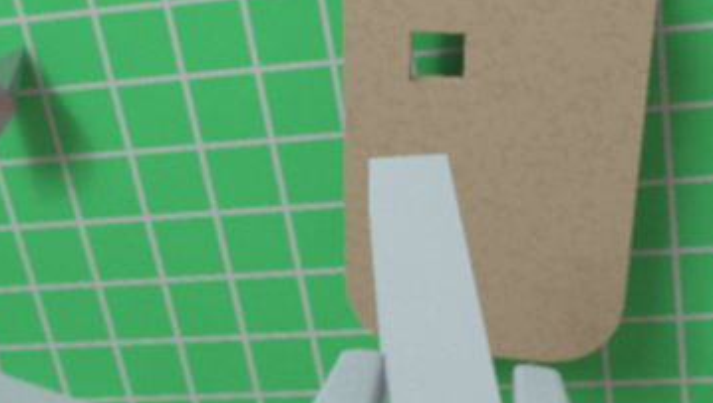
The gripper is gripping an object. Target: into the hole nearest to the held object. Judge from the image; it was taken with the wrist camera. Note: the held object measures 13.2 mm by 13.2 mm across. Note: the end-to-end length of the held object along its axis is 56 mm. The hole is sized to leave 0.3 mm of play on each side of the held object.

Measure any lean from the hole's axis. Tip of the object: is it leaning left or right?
Left.
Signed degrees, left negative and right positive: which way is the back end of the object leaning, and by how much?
+15°
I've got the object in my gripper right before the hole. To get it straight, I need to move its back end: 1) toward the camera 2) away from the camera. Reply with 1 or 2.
1
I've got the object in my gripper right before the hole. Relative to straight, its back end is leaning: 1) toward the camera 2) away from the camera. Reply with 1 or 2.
2
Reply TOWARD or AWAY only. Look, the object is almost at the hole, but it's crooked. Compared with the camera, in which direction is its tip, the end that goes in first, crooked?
TOWARD
